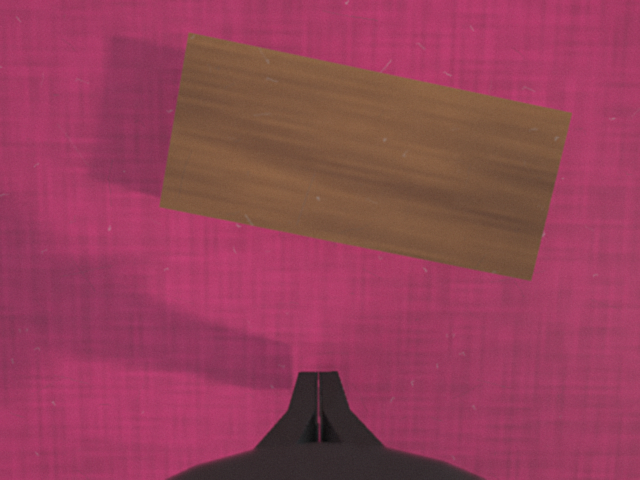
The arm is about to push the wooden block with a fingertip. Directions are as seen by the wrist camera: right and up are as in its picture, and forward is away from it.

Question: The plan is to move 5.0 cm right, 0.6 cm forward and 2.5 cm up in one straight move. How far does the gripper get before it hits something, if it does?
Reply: All the way
